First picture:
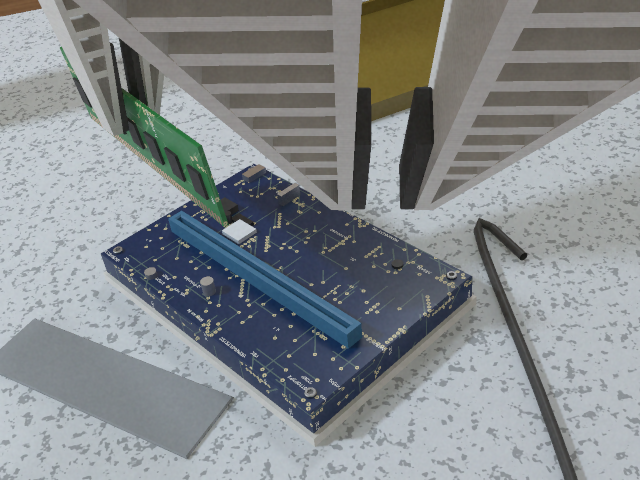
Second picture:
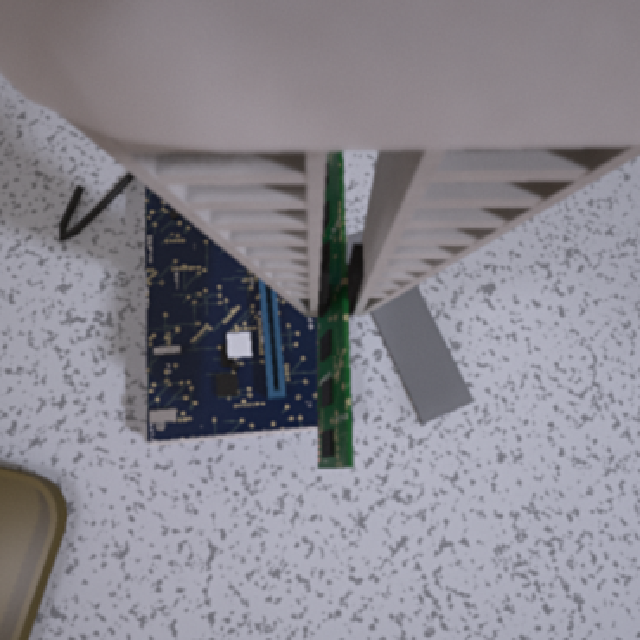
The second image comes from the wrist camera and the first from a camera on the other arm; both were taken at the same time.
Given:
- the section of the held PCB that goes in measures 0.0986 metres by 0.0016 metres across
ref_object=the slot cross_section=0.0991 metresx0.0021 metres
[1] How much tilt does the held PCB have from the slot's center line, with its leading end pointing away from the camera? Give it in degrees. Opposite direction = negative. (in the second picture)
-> -2
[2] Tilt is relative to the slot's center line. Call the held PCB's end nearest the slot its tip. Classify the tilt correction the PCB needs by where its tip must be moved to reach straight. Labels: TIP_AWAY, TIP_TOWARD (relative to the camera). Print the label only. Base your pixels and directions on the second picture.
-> TIP_AWAY
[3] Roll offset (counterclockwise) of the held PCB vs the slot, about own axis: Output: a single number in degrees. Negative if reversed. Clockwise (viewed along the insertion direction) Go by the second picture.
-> -6
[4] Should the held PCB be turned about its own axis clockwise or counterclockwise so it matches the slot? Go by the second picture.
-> Counterclockwise
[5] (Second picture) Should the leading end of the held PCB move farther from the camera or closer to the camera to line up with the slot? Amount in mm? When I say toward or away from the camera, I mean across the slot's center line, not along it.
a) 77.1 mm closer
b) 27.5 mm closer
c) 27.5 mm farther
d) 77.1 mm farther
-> c
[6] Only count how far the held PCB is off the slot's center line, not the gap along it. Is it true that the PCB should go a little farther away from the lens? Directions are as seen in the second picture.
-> Yes
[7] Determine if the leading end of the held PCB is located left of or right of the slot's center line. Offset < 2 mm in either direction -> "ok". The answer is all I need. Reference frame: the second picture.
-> Right
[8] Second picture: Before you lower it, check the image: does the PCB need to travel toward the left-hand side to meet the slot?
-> Yes
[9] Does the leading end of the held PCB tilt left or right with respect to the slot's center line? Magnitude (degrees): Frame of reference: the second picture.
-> 6° left
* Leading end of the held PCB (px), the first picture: (152, 166)
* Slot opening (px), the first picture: (255, 265)
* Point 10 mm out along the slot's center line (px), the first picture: (251, 245)
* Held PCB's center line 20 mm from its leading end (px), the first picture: (134, 121)
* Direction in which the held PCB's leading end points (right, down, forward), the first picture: [0.16, 0.71, 0.68]
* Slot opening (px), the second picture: (267, 277)
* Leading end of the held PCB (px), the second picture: (318, 315)
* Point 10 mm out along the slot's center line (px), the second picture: (267, 267)
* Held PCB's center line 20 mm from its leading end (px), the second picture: (333, 293)
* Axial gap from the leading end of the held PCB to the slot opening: 40.2 mm
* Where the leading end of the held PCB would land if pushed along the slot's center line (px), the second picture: (306, 345)
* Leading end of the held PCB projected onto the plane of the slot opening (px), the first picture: (176, 250)
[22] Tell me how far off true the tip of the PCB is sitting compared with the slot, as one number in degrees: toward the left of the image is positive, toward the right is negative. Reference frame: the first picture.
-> -5°
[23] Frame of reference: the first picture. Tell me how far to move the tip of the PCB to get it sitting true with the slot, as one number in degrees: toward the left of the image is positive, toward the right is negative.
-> 5°
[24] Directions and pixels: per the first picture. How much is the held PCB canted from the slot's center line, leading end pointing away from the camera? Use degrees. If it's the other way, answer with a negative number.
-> +4
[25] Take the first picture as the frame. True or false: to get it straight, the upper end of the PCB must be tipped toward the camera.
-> False
